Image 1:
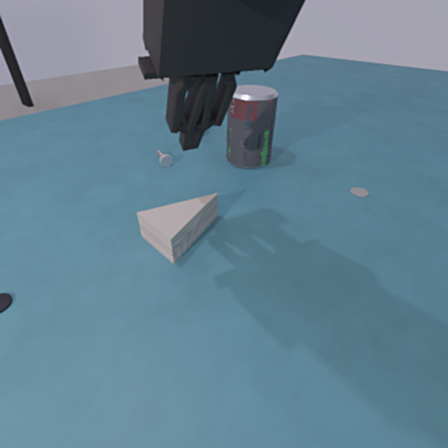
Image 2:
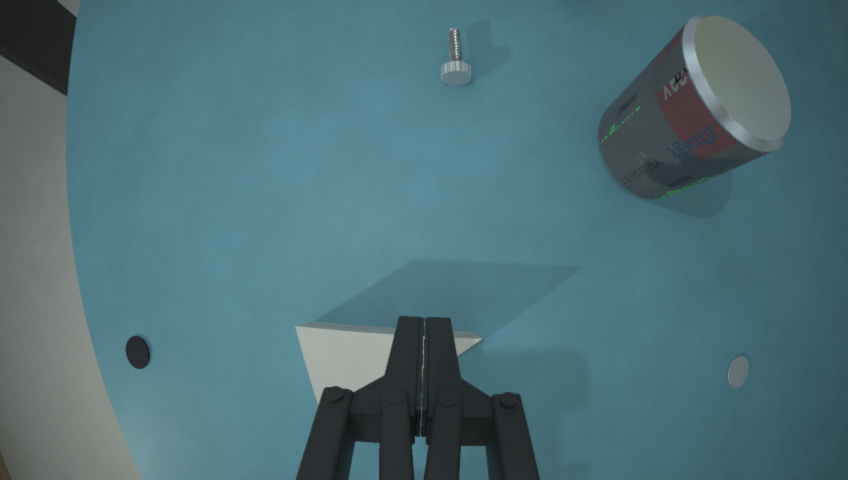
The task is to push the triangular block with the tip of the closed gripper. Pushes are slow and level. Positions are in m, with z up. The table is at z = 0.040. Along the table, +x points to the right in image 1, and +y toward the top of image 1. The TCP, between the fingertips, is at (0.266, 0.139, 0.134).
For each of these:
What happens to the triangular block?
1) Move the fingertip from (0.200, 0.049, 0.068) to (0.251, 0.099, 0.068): It slides along with almost no turn.
